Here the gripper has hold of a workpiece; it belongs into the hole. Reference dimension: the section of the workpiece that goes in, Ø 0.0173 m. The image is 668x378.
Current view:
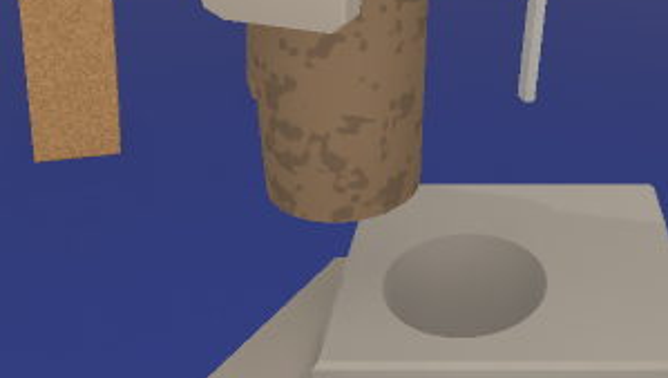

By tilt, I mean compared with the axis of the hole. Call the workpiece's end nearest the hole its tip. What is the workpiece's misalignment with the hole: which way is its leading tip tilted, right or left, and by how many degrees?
Left, 2 degrees
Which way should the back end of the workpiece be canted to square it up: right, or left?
It should be canted left.
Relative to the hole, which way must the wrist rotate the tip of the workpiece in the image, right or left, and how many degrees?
Right, 2 degrees
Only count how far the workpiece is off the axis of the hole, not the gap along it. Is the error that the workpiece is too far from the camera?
Yes
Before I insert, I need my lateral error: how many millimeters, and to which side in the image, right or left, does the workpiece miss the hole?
12 mm, left
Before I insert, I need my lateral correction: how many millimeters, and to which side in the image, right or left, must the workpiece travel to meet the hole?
12 mm, right
